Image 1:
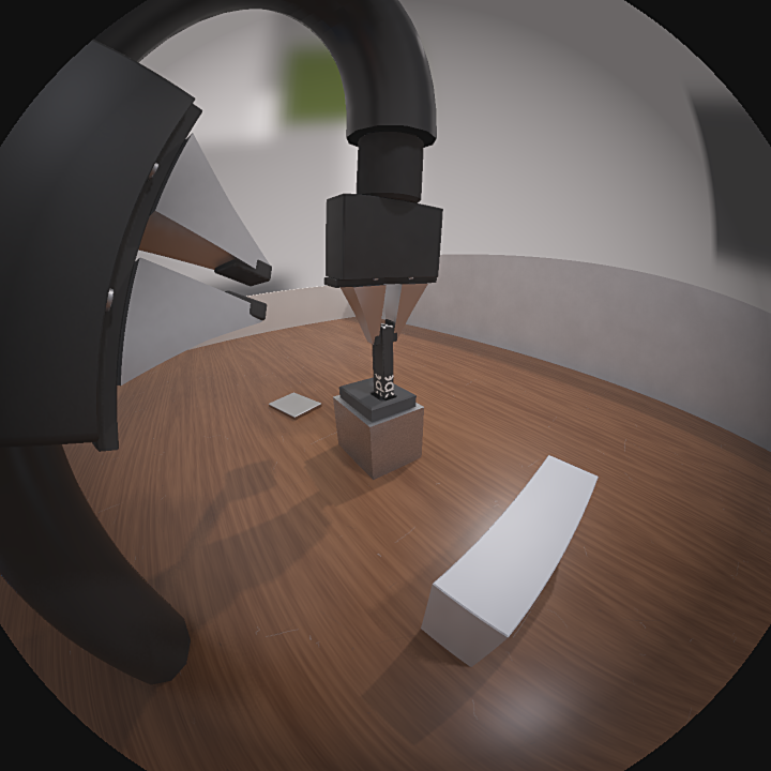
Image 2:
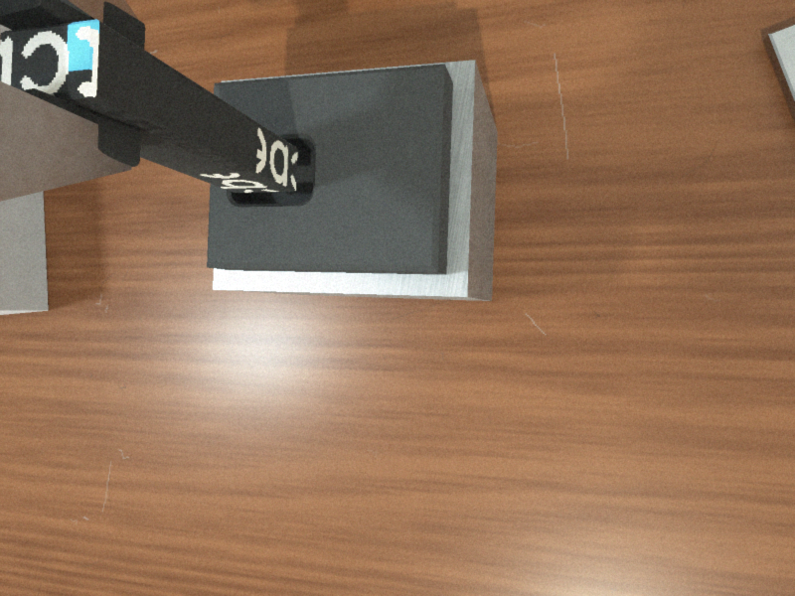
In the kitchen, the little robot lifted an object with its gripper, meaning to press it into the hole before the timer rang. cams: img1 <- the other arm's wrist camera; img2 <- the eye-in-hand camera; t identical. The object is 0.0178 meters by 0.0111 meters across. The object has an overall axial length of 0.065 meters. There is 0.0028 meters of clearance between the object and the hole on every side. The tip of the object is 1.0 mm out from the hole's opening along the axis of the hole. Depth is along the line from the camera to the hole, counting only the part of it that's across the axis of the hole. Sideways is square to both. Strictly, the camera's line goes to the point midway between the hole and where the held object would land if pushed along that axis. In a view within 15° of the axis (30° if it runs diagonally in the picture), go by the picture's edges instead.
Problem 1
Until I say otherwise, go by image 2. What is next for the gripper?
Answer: It's lined up and straight, so guide it straight in.

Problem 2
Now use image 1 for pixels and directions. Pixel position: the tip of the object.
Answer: (383, 393)

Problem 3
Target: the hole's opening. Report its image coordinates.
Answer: (383, 394)

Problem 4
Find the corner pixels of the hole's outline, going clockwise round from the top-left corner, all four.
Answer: (369, 392), (383, 388), (397, 396), (382, 401)

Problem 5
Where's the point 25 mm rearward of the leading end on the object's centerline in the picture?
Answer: (382, 368)

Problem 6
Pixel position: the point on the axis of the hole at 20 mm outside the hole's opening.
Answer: (382, 374)

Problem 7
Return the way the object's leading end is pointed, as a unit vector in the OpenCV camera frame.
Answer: [0.02, 0.92, 0.39]

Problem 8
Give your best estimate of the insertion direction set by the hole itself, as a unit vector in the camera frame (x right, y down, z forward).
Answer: [0.02, 0.92, 0.39]

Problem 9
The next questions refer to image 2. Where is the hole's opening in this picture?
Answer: (270, 170)

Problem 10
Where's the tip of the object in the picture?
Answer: (266, 171)

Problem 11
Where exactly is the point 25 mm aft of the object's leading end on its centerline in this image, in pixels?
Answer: (208, 142)

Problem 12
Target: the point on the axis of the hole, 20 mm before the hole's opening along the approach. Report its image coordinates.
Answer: (226, 149)

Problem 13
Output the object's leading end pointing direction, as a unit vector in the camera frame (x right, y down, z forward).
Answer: [0.27, 0.02, 0.96]

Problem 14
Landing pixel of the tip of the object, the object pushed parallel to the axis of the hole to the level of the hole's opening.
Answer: (268, 172)

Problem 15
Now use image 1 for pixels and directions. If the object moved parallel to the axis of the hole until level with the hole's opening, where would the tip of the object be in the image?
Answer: (383, 394)
